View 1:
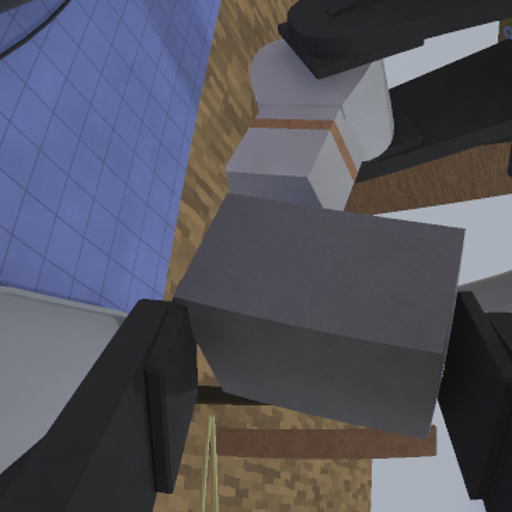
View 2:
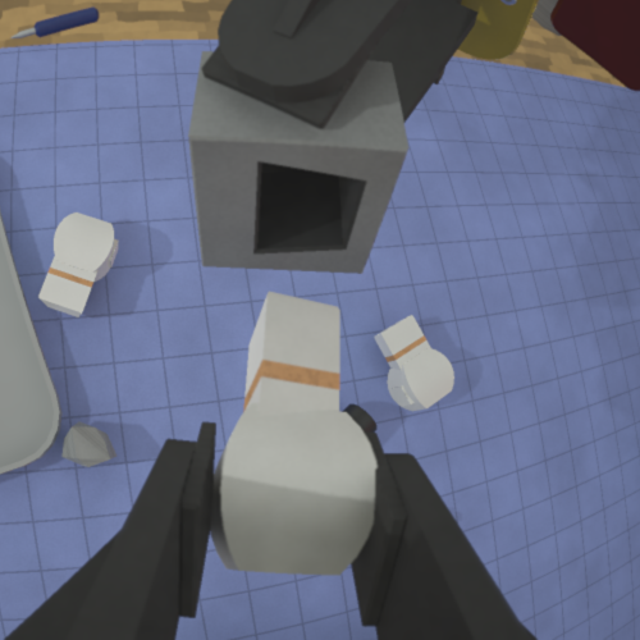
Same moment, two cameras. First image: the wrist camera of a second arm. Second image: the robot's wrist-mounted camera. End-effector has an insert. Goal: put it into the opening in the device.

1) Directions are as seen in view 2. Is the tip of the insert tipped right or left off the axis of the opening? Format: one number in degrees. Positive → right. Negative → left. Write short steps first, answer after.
Tip at (292, 321)
30 mm back along its center line: (284, 487)
If it were straight, that would be at (290, 487)
The difference has a component of 5.9 px left
At about 6.18 px/mm, that's 5.9 / 6.18 = 1.0 mm
Its rear end leans asin(1.0 / 30) = 2° that way, so its tip points right
Final answer: 2
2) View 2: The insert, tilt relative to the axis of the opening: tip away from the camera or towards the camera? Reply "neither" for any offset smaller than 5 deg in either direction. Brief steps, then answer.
If it were straight, the insert would be seen about 65° from end-on
It's seen about 64° from end-on
Its rear end leans 65 - 64 = 1° towards the camera, so its tip points away from the camera
Final answer: neither
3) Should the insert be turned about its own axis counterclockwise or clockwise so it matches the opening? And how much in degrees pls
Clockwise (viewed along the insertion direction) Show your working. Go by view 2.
Across its tip, its midline runs from (259, 317) to (325, 325)
Matched to the opening, that would run from (259, 319) to (326, 324)
So it's rolled about 7° clockwise
Final answer: Counterclockwise, 7 deg
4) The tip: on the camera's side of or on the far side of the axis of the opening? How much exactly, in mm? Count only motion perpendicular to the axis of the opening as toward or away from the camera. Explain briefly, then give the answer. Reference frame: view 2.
View 2: tip at (292, 321), opening at (306, 215)
View 1: tip at (274, 199), opening at (351, 263)
Let g be the gap along the axis, d the offset away from view 2's camera, and s the offset to the right in view 2
s ≈ -2.3 mm
In view 2 it looks 19.1 mm out along the axis: 0.81 g + 0.59 d + 0.01 s = 19.1
In view 1 it looks -16.7 mm across the axis (right is positive): -0.99 d - 0.14 s = -16.7
Solving: g = 11.1 mm, d = 17.2 mm
Final answer: Far side, 17.2 mm
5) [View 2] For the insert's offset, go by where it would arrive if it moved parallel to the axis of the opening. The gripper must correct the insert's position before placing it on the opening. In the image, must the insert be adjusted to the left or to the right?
To the right
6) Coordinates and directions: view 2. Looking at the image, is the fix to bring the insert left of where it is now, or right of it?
The fix is to bring it right.
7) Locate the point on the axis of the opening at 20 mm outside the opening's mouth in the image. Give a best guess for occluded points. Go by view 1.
(378, 175)
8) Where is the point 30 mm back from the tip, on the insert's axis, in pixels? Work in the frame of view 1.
(323, 100)
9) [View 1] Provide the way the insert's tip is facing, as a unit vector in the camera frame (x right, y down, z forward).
[-0.33, 0.62, -0.72]
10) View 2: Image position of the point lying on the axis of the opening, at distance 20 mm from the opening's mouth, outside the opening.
(307, 326)
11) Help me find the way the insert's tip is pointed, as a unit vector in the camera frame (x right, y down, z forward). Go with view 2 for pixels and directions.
[0.08, -0.86, 0.51]
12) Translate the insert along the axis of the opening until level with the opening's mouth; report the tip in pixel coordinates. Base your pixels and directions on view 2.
(293, 268)
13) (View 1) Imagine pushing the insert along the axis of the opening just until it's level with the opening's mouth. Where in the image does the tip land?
(252, 247)
